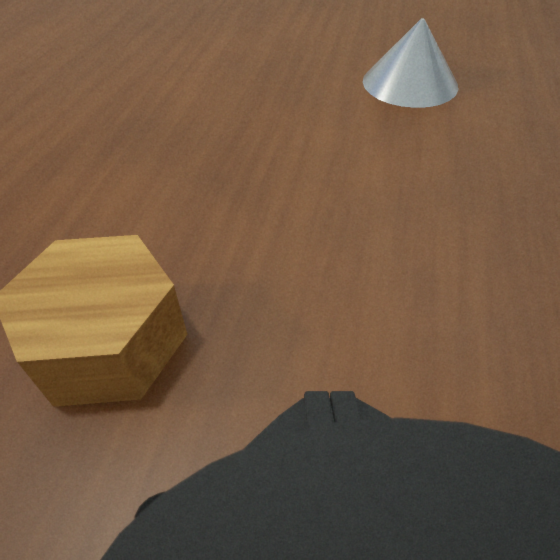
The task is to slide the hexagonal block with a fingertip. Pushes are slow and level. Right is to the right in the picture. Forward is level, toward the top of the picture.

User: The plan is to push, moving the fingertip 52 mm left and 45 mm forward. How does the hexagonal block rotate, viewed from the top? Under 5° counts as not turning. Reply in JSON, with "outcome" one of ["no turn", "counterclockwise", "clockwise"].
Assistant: {"outcome": "counterclockwise"}

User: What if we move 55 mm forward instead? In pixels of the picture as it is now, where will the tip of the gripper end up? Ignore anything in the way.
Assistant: (316, 242)

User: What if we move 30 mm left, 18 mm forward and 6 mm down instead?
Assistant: (209, 357)

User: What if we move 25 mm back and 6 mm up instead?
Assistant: (340, 521)
